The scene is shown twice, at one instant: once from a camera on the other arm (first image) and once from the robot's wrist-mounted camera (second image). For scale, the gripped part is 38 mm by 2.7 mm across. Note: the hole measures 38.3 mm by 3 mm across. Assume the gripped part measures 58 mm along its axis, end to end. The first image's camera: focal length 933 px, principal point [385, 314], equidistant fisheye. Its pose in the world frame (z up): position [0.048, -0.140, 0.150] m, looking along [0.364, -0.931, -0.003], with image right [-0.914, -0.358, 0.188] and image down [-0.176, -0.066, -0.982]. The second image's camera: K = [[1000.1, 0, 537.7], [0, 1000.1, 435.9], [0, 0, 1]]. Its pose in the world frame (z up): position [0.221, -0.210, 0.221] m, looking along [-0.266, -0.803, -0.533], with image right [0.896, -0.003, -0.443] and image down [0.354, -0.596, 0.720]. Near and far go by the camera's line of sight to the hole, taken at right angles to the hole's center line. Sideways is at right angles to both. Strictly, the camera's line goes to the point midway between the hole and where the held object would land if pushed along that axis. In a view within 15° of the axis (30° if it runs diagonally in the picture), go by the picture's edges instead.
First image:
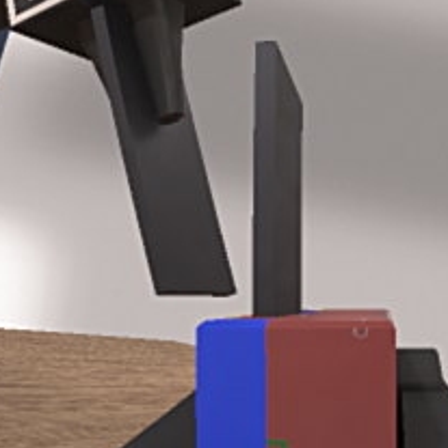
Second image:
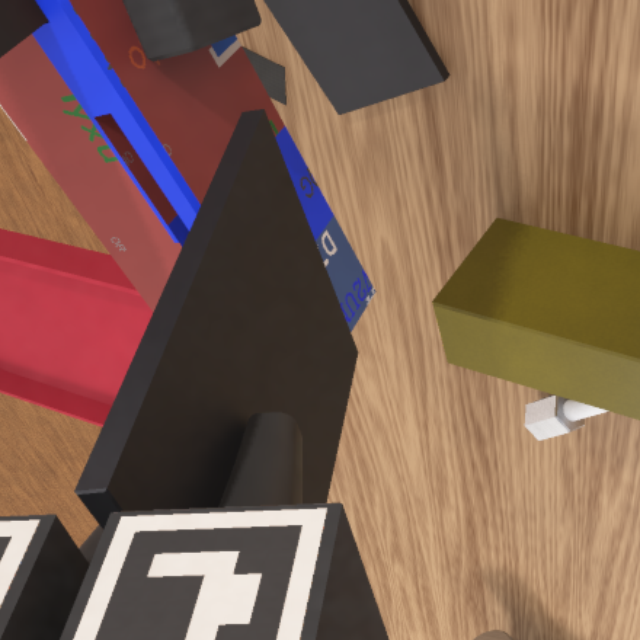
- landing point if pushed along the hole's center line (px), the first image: [200, 310]
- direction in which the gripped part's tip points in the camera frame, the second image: [0.02, -0.72, 0.69]
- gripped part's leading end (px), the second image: [306, 243]

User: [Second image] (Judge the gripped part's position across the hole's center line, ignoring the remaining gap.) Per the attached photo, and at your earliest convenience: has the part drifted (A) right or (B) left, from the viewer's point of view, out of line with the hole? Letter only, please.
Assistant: A

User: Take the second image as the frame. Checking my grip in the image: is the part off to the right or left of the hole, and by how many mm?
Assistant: Right, 13 mm

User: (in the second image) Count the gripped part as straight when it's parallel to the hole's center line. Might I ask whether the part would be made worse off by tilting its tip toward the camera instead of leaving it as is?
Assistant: No

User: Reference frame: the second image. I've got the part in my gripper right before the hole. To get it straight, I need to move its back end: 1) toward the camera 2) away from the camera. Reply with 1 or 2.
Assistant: 2
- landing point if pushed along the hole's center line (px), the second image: [317, 229]
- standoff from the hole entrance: 3 mm
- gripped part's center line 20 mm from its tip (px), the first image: [176, 201]
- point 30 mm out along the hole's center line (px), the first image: [309, 160]

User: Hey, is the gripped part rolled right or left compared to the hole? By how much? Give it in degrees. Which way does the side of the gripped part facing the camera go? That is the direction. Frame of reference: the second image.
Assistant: 10 degrees right

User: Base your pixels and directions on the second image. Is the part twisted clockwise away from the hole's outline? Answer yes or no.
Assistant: Yes
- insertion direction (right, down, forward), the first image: [0.00, 1.00, 0.02]
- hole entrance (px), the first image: [309, 310]
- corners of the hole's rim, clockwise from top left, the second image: [93, 117], [110, 113], [261, 340], [246, 341]
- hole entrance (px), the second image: [184, 237]

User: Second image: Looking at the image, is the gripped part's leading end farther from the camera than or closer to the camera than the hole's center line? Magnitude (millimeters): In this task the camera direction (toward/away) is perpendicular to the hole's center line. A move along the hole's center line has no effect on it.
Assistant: 18 mm closer

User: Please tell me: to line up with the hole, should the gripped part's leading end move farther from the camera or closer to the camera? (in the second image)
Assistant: farther
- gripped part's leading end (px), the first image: [200, 294]
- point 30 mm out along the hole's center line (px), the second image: [59, 384]

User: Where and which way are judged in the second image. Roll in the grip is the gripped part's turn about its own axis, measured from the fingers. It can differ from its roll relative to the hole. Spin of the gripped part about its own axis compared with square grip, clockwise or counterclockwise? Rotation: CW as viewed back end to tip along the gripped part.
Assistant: counterclockwise

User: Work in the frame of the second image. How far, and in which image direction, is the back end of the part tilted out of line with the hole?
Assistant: 10° to the right
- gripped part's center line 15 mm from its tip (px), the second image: [284, 317]
